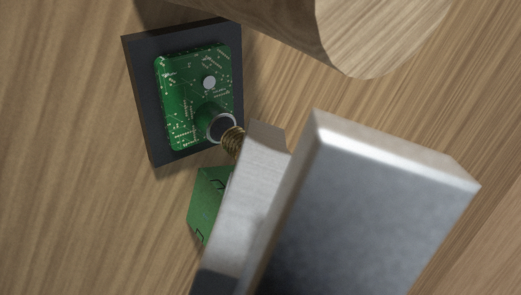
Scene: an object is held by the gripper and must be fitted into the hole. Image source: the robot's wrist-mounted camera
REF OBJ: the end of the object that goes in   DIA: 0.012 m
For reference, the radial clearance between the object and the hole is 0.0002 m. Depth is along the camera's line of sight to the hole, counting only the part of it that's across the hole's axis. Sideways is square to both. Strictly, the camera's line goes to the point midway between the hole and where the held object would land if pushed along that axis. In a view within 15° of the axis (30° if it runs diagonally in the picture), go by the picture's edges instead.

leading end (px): (231, 136)
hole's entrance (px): (222, 129)
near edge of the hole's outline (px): (214, 121)
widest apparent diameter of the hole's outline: 28 px
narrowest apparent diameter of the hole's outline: 21 px
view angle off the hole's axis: 42°
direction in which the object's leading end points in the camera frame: [-0.61, -0.58, 0.54]
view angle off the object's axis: 53°
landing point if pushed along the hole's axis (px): (222, 129)
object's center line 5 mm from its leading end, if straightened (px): (237, 142)
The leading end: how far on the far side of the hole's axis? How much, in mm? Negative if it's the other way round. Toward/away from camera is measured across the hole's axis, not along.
0.2
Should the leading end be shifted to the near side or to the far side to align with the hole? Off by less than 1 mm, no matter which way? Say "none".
none
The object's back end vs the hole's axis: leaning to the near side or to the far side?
far side
